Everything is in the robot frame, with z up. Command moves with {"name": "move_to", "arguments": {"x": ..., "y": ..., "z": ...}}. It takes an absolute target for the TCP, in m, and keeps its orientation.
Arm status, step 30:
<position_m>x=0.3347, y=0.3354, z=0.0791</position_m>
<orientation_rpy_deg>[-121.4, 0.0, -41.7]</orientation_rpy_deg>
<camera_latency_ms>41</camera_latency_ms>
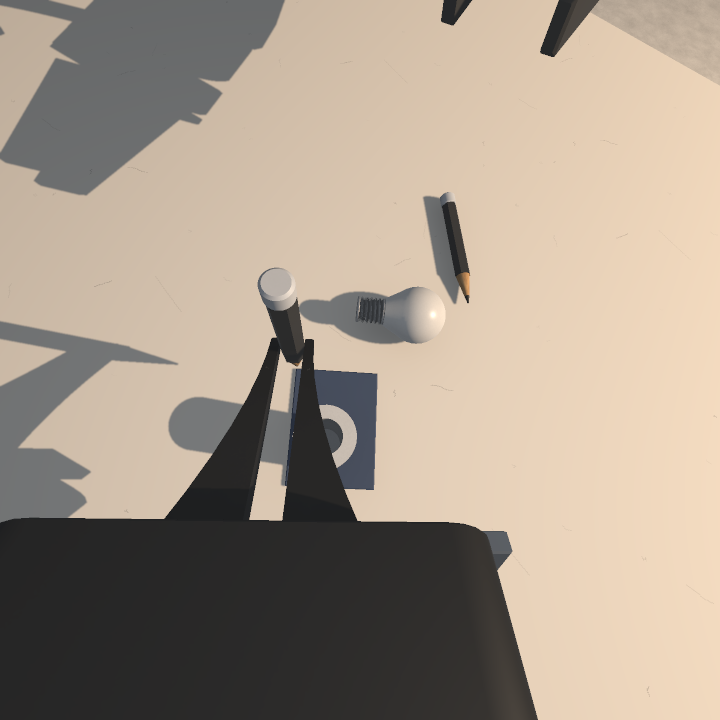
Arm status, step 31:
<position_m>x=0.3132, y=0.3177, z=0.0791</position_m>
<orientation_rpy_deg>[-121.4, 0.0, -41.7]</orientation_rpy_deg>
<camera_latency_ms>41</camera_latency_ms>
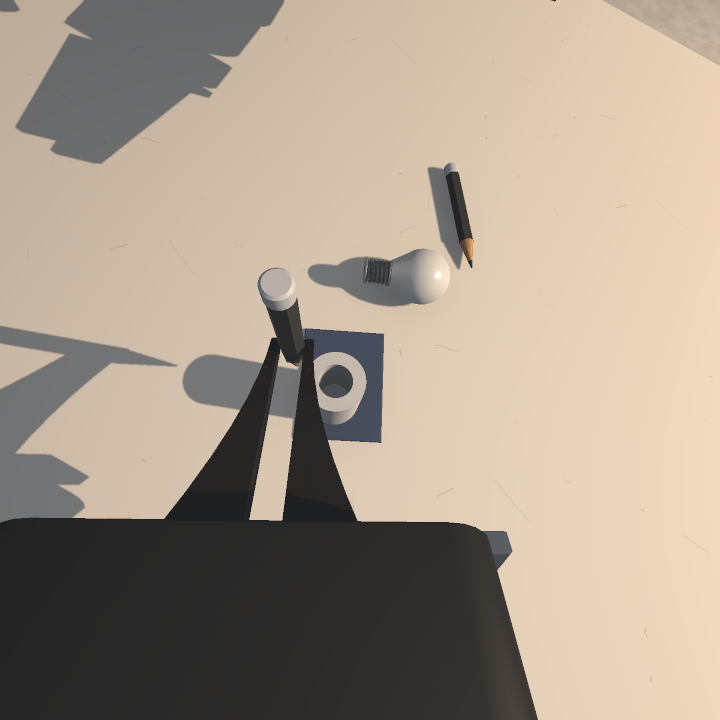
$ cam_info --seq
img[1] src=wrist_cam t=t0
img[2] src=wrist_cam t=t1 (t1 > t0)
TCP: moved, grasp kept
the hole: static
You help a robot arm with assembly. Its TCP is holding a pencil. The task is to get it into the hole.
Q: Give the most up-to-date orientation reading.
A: [-121.4, 0.0, -41.7]
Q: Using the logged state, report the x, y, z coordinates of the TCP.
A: x=0.3132, y=0.3177, z=0.0791
